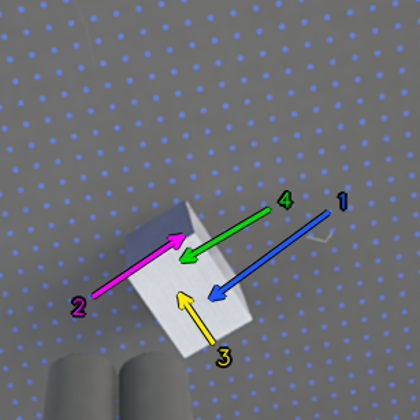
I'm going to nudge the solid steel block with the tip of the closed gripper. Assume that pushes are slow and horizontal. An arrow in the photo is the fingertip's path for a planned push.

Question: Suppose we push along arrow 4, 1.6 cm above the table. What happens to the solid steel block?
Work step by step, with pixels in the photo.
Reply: The push goes from (268, 209) to (182, 260).
In the photo, it goes mostly left.
The center of mass is at (185, 275). Projected to the push's height, it's at (184, 271).
The push's line passes above the center of mass.
Pushing left, above the center of mass, turns it counterclockwise.
Answer: It slides, and turns counterclockwise by about 20° (seen from above).
